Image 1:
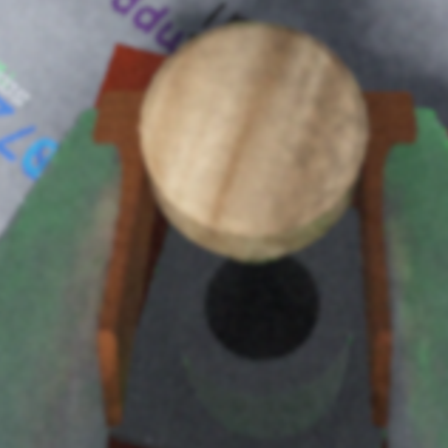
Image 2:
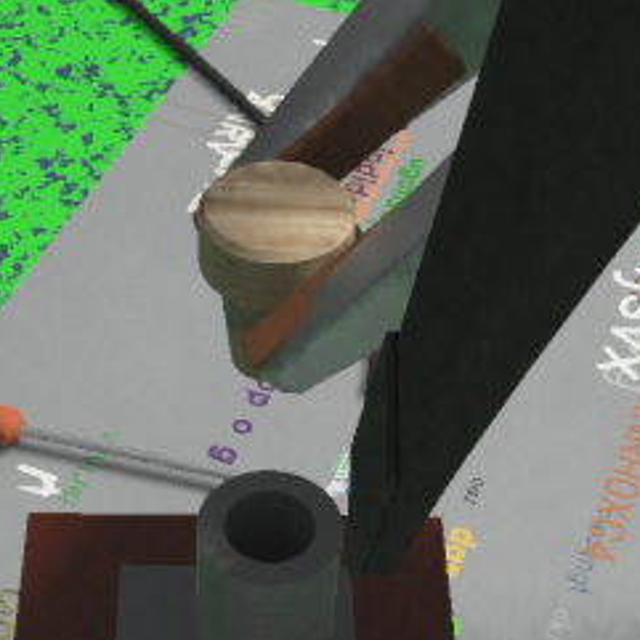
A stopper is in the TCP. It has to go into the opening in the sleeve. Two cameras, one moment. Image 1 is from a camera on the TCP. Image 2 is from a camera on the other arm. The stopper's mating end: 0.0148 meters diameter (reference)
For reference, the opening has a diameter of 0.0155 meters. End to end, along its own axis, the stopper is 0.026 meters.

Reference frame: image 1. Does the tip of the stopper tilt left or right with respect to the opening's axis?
left
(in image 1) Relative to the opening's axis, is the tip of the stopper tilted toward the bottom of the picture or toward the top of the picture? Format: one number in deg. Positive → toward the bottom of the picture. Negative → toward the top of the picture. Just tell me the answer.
0
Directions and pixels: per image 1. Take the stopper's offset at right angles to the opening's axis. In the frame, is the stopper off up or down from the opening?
up
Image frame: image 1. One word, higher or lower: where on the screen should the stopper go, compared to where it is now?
lower
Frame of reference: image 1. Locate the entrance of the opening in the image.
[262, 304]
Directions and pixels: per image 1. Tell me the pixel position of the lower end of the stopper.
[254, 207]
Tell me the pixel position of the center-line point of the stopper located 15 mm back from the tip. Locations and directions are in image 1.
[254, 161]
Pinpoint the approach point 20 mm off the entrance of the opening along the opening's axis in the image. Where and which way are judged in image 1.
[258, 264]
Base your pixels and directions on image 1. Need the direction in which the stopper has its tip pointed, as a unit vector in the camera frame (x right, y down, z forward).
[-0.03, 0.36, 0.93]
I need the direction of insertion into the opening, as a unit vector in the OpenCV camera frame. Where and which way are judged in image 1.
[0.00, 0.36, 0.93]
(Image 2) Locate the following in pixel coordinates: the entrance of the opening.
[269, 526]
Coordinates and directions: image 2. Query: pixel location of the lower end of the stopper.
[272, 353]
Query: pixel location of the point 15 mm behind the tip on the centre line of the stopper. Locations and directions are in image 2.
[274, 271]
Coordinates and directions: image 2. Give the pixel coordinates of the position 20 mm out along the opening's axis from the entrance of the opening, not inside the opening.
[273, 445]
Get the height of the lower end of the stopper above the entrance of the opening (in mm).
39.9
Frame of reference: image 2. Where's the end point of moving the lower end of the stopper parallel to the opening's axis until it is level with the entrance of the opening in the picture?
[264, 527]
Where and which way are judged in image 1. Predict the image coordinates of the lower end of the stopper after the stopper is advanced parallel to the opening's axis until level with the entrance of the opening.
[262, 297]
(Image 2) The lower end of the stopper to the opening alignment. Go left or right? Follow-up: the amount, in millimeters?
0.9 mm right
